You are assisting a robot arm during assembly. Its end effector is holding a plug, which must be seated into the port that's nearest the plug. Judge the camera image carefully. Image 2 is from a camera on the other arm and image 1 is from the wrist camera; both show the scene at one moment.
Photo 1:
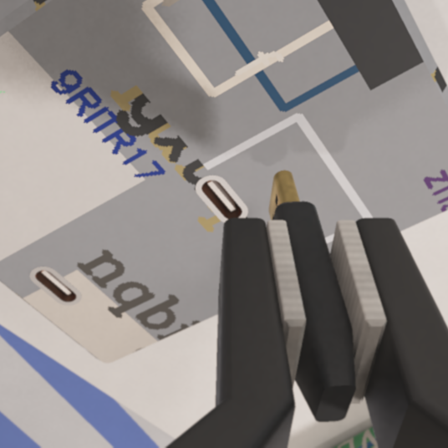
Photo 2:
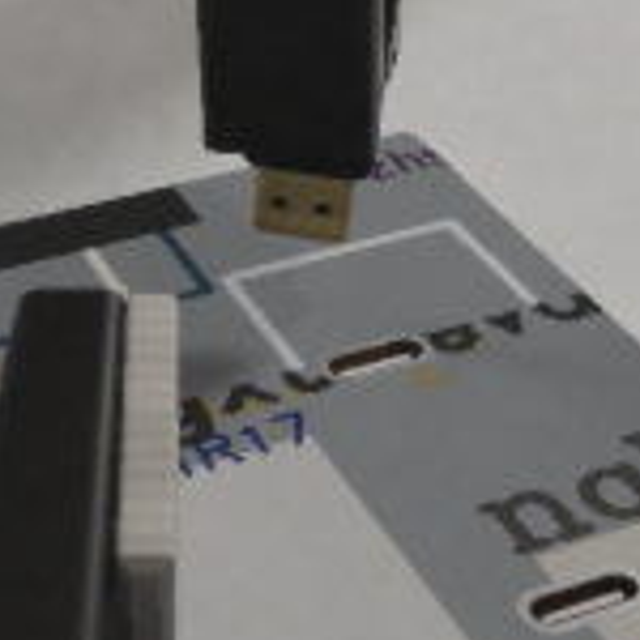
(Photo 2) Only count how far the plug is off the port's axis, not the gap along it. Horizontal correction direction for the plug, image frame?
right

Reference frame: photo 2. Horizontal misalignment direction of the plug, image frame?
left

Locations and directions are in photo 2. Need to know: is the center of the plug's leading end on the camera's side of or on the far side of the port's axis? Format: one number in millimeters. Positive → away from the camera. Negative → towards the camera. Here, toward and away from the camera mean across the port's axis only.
+7.4

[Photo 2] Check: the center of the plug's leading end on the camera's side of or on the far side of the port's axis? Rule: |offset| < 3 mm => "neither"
far side

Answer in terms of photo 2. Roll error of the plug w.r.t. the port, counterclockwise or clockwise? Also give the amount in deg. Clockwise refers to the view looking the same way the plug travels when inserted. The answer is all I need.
clockwise, 35 degrees

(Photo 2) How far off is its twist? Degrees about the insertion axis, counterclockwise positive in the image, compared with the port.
-35
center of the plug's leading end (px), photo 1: [279, 192]
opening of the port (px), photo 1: [222, 200]
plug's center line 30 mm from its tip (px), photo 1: [332, 393]
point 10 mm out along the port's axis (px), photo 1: [228, 247]
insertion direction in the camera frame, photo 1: [-0.02, -0.66, 0.75]
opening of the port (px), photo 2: [375, 358]
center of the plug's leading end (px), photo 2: [299, 232]
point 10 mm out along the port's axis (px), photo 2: [381, 259]
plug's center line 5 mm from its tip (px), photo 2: [305, 182]
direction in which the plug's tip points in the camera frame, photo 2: [-0.07, 0.85, 0.53]
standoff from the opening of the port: 7.5 mm
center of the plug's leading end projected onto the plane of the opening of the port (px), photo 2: [297, 304]
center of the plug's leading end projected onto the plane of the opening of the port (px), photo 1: [272, 157]
